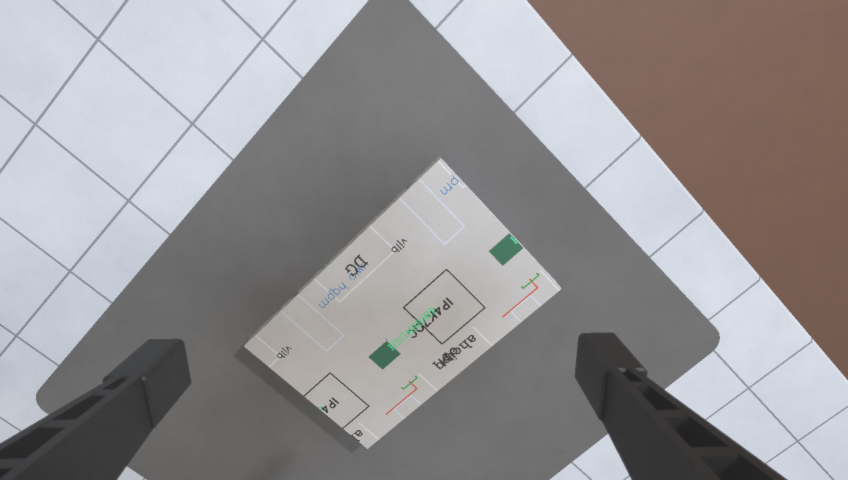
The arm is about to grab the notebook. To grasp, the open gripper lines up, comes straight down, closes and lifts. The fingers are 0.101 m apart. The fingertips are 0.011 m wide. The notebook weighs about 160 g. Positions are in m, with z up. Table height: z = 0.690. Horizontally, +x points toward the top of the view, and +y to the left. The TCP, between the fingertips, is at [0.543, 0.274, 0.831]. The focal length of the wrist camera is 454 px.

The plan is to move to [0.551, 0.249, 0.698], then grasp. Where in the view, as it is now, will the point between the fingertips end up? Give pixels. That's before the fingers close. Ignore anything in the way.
[446, 212]

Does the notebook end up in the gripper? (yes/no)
no
